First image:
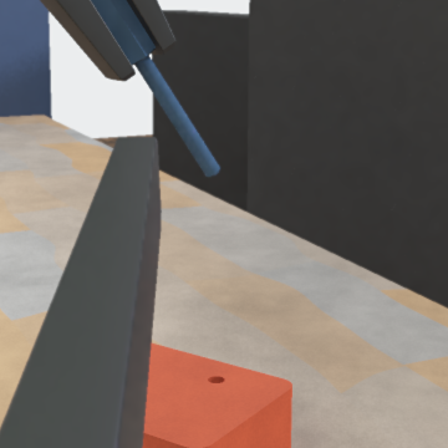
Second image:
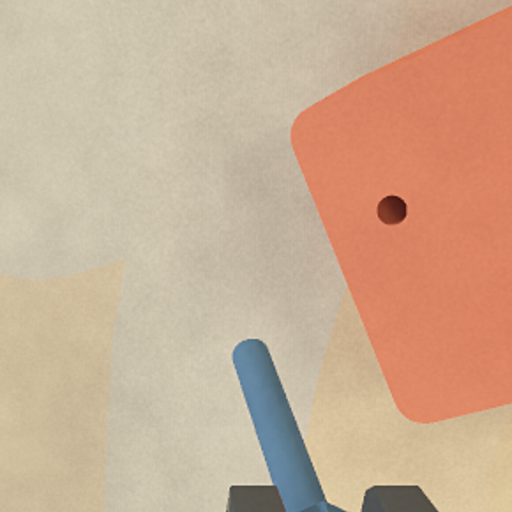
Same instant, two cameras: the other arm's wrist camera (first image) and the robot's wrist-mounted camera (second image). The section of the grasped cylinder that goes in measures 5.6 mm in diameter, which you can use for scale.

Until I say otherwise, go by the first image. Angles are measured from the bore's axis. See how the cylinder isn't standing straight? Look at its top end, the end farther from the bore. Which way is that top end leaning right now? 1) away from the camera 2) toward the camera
2

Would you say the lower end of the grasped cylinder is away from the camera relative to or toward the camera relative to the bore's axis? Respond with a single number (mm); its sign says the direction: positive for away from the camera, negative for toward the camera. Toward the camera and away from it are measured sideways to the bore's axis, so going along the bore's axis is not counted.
2.3

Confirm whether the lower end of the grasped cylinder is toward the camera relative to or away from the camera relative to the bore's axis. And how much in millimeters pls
Away, 2.3 mm

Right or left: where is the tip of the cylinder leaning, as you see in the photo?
right

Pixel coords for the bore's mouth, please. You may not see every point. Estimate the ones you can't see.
(216, 379)

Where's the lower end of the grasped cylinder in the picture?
(214, 173)

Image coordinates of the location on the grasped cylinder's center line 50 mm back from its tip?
(135, 50)

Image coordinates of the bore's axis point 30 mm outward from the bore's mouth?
(216, 298)

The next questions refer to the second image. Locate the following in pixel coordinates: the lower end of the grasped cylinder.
(249, 352)

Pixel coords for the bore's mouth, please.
(391, 210)

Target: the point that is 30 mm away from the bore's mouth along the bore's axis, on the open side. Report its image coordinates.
(343, 254)

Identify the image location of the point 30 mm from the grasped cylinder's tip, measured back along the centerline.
(287, 460)

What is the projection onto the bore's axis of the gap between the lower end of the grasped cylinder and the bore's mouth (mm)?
73.7 mm

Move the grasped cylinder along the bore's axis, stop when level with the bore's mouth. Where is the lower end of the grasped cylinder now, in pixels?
(389, 222)

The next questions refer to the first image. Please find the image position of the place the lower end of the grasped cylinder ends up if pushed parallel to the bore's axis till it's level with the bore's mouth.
(213, 377)

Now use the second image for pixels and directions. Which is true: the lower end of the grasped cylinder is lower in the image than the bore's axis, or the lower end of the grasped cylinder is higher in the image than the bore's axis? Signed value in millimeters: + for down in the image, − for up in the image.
2.5

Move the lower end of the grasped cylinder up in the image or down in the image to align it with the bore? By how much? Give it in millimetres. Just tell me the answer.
Up, 2.5 mm
